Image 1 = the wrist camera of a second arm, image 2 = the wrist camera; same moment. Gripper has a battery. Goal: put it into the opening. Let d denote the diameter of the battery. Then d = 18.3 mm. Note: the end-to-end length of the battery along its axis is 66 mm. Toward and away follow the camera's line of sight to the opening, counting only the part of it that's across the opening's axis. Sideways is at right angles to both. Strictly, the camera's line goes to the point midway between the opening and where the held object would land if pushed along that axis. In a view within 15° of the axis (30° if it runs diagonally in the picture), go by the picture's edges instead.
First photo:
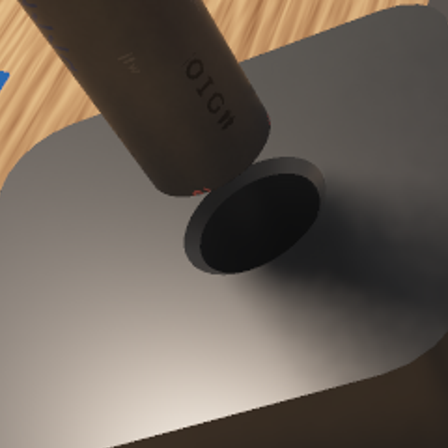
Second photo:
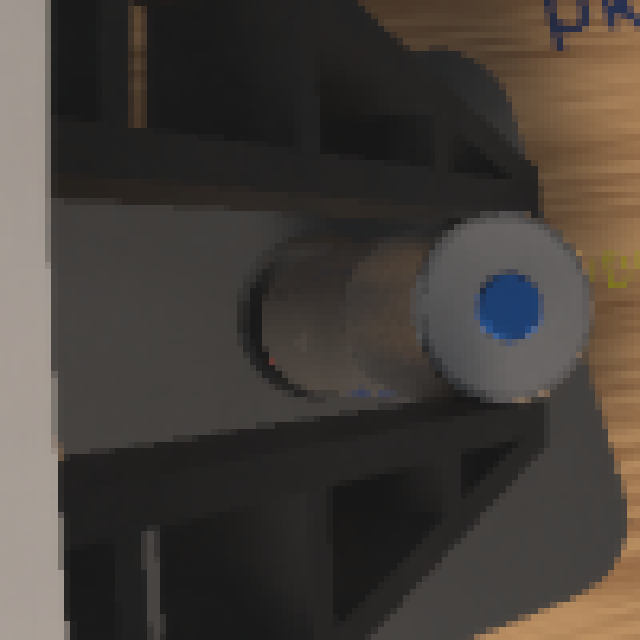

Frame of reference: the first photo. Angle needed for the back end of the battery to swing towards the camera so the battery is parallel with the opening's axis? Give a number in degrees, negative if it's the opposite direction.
-1.6
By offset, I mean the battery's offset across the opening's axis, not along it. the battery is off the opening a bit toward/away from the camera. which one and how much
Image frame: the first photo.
away, 1.7 mm
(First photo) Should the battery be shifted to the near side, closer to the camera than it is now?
Yes
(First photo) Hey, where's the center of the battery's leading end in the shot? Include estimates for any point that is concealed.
x=210, y=149
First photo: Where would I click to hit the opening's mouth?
x=253, y=213
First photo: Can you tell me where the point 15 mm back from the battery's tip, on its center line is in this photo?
x=152, y=59
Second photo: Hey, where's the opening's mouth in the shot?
x=317, y=315
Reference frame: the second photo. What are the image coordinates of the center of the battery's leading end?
x=328, y=324
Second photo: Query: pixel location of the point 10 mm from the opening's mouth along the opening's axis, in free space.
x=336, y=316
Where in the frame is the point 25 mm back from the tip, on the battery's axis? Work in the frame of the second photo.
x=383, y=318
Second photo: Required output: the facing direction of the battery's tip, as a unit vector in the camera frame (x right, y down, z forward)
[-0.41, 0.03, 0.91]
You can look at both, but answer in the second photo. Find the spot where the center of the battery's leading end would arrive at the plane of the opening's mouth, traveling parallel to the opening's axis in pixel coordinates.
x=308, y=323
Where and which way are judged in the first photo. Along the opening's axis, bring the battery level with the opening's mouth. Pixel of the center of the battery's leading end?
x=250, y=207
